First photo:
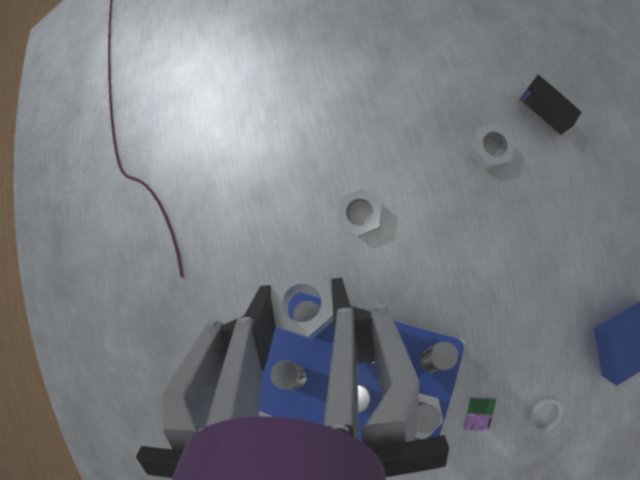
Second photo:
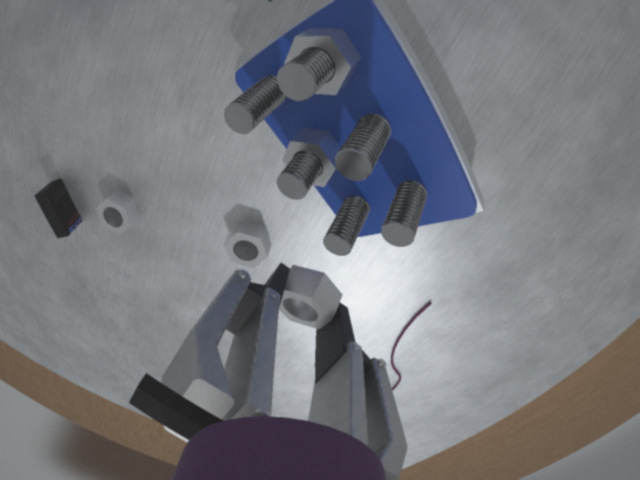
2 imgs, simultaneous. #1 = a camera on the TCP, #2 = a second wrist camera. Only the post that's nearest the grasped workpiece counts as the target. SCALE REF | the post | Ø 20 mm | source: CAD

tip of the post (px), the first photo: (306, 314)
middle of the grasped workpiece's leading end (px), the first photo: (305, 308)
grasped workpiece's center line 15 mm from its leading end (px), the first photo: (302, 303)
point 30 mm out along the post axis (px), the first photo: (301, 303)
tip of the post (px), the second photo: (336, 246)
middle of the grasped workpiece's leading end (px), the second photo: (312, 286)
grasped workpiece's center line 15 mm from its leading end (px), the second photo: (301, 307)
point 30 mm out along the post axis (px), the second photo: (317, 283)
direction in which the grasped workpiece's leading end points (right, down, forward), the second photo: [0.37, -0.70, 0.61]
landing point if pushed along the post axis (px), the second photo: (335, 240)
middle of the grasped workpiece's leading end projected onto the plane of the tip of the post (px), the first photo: (312, 320)

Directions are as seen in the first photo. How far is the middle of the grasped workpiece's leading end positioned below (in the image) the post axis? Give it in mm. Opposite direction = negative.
4.3

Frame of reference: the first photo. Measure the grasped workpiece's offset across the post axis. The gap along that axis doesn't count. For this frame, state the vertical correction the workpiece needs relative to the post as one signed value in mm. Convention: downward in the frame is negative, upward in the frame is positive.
+4.3 mm
